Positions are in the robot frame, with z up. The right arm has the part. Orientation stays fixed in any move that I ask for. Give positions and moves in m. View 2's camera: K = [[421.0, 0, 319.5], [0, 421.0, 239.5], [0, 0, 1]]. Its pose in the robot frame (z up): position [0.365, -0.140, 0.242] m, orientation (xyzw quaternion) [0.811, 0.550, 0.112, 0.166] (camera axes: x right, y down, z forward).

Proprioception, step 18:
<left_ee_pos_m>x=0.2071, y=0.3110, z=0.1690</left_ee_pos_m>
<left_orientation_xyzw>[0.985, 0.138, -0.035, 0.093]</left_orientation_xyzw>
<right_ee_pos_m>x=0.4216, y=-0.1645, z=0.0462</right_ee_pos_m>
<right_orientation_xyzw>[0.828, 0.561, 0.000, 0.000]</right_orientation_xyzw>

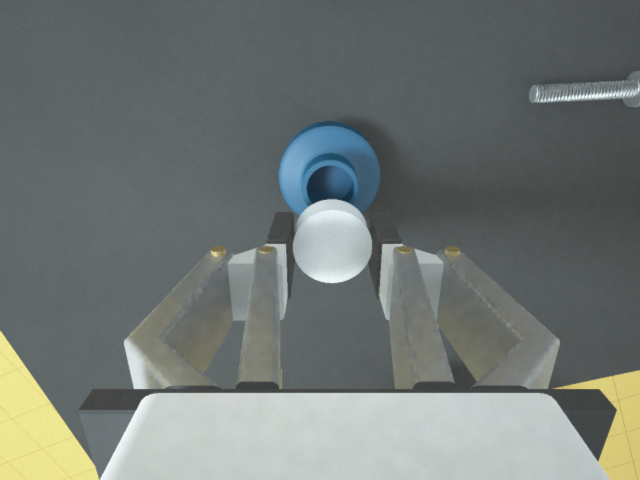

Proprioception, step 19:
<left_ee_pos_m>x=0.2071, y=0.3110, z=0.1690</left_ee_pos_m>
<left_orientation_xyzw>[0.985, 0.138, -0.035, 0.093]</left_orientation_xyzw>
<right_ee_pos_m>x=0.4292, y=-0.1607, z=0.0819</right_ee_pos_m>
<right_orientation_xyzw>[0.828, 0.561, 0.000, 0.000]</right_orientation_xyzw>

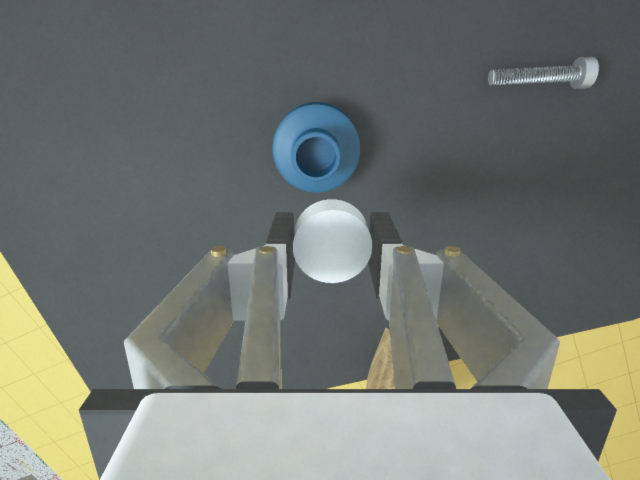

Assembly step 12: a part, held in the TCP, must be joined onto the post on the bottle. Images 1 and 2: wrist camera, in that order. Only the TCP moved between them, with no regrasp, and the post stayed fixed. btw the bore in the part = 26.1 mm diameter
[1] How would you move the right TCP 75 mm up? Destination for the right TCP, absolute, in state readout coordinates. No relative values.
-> x=0.4292, y=-0.1607, z=0.1569
